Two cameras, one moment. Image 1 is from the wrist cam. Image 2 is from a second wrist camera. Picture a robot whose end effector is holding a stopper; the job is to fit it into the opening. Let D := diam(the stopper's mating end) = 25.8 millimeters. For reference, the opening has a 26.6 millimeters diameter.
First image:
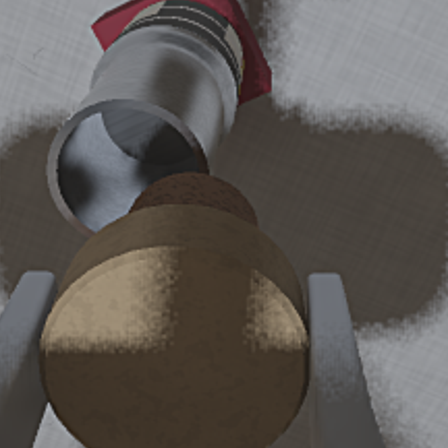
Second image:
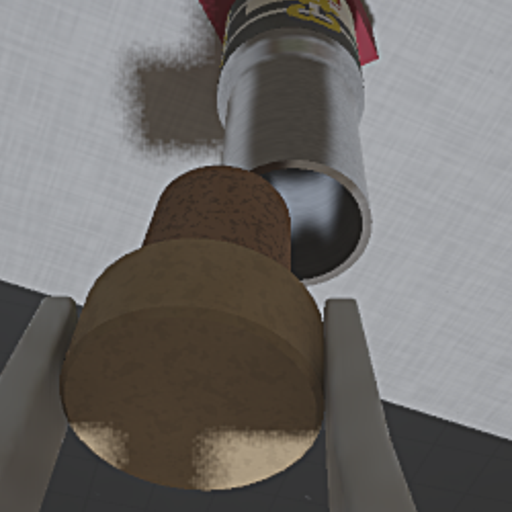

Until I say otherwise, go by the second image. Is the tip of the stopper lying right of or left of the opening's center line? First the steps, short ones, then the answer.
Tip at (223, 222), opening at (293, 227)
Gap along the axis ≈ 8.9 mm
Pushed straight in, it lands at (225, 194)
Its miss has a component of 68.4 px left
Scale that way ≈ 5.32 px/mm
Offset = 68.4 / 5.32 = 12.9 mm
=> left

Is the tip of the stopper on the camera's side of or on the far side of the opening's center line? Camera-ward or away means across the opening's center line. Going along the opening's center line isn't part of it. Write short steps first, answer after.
The second image: tip at (223, 222), opening at (293, 227)
The first image: tip at (192, 235), opening at (128, 177)
Let g be the gap along the axis, d the offset away from the second image's camera, and s the offset to the right in the second image
s ≈ -12.9 mm
In the second image it looks -1.0 mm out along the axis: 0.59 g + 0.8 d + 0.05 s = -1.0
In the first image it looks 4.9 mm out along the axis: 0.4 g - 0.85 d + 0.36 s = 4.9
Solving: g = 8.9 mm, d = -7.0 mm
=> camera's side

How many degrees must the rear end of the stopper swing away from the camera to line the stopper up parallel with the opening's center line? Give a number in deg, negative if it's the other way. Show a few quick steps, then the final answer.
If it were straight, the stopper would be seen about 36° from end-on
It's seen about 37° from end-on
Its rear end leans 37 - 36 = 1° away from the camera, so its tip points towards the camera
=> -1

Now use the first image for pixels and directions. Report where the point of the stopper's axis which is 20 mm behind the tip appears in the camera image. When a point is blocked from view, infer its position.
(185, 288)

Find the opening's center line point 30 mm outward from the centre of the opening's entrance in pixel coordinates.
(96, 247)

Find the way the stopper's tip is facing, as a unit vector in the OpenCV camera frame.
[-0.03, -0.36, 0.93]

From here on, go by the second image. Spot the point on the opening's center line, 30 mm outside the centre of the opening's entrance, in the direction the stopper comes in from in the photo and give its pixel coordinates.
(294, 337)

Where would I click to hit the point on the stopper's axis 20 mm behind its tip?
(210, 297)

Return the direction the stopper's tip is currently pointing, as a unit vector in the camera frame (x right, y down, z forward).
[0.04, -0.57, 0.82]

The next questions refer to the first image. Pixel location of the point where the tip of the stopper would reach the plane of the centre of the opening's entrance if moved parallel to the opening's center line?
(196, 214)

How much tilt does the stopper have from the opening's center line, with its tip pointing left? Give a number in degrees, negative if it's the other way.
2

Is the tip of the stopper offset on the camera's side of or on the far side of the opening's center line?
far side

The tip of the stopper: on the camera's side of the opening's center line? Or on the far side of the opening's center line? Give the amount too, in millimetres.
3.1 mm to the far side
